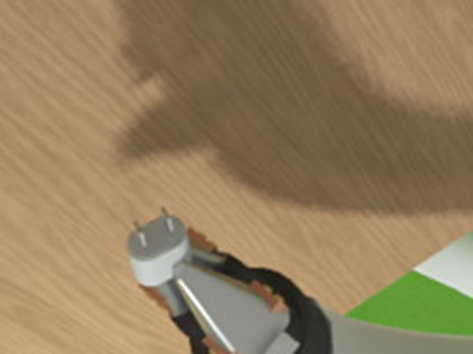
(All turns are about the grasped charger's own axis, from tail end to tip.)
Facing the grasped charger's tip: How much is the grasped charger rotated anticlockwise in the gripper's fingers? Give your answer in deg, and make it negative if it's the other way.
-16.3
